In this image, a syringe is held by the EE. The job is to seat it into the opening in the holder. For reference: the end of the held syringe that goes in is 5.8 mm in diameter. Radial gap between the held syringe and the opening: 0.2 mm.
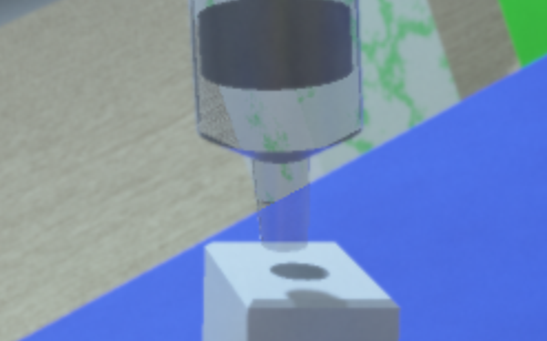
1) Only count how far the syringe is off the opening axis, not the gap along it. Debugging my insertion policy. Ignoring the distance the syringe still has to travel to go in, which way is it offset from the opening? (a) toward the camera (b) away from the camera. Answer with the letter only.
a

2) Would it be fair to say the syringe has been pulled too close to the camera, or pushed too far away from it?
pulled

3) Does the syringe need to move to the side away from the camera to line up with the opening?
Yes

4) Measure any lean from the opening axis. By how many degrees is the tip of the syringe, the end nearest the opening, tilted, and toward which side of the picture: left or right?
4.1° to the right

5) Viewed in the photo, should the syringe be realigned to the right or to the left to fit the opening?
Right

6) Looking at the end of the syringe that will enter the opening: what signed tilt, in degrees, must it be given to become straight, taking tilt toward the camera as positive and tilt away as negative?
5.6°
